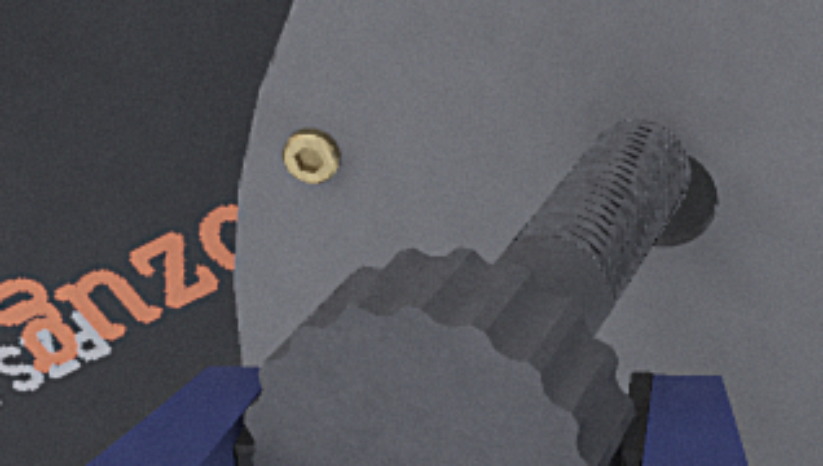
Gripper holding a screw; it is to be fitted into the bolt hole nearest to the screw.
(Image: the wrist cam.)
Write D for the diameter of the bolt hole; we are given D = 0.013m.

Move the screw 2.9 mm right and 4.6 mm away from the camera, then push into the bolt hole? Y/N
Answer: No. Tilt the screw's rear end 10° right and 4° away from the camera, pivoting on its tip. Then make that move, and guide it straight in.
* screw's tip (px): (641,167)
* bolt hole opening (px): (661,198)
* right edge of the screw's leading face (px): (690,180)
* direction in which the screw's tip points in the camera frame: [0.21, -0.43, 0.88]
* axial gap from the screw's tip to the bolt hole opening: 2.1 mm
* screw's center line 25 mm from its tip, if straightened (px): (617,282)
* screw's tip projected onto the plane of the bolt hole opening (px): (643,158)
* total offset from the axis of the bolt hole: 5.4 mm
